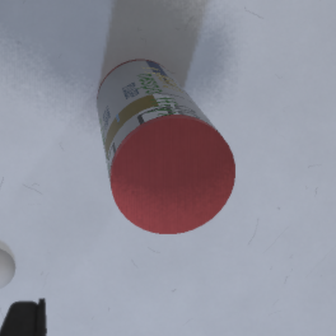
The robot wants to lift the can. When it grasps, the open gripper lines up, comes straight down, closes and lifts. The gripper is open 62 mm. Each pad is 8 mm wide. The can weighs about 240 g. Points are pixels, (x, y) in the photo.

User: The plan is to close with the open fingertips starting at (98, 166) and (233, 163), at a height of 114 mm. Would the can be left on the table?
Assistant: No.
